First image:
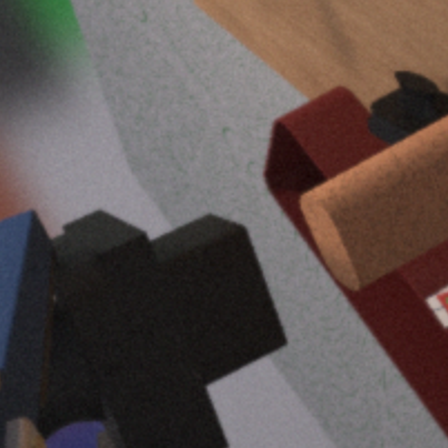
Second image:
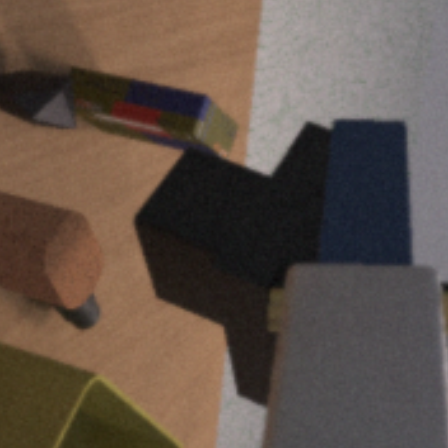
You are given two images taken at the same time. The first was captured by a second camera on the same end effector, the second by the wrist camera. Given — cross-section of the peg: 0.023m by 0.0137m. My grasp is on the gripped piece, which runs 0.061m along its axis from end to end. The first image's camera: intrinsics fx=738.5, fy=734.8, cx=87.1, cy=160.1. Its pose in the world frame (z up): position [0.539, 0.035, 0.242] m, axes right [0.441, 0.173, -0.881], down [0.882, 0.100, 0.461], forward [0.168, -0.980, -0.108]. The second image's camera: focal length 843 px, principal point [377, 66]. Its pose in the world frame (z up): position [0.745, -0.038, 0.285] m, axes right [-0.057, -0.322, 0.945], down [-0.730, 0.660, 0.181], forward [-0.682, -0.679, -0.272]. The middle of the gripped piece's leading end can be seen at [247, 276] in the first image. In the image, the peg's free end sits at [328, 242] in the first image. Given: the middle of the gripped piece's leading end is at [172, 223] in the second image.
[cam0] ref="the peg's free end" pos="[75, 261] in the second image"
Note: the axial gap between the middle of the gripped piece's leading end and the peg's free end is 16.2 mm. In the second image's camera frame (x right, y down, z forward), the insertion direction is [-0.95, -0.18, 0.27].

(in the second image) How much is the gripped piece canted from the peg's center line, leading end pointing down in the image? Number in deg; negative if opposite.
-6

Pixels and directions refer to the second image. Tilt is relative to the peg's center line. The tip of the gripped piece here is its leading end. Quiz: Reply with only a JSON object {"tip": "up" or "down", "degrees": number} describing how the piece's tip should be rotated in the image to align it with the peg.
{"tip": "down", "degrees": 6}

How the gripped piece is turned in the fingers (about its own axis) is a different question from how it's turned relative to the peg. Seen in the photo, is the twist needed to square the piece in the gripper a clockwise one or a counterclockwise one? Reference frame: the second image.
It's a clockwise twist.

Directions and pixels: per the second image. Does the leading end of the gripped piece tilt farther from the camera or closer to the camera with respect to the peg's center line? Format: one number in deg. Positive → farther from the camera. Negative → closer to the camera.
-2

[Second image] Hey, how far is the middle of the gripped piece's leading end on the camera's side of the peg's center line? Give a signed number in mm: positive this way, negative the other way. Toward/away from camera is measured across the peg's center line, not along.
-3.2

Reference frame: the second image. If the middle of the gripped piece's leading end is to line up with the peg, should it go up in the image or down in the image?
down

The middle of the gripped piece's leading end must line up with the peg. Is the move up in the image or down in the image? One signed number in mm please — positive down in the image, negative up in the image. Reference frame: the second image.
12.2
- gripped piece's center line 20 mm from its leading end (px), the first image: [170, 313]
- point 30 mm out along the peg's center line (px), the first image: [207, 310]
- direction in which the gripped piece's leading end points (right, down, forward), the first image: [0.90, -0.39, 0.20]
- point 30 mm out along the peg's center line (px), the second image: [208, 299]
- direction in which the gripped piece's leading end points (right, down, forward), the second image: [-0.92, -0.30, 0.26]
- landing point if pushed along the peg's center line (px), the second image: [104, 205]
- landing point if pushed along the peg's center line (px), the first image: [307, 242]

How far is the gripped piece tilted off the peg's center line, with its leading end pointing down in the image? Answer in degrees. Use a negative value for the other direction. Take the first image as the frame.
3

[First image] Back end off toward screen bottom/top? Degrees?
Toward screen top, 3°
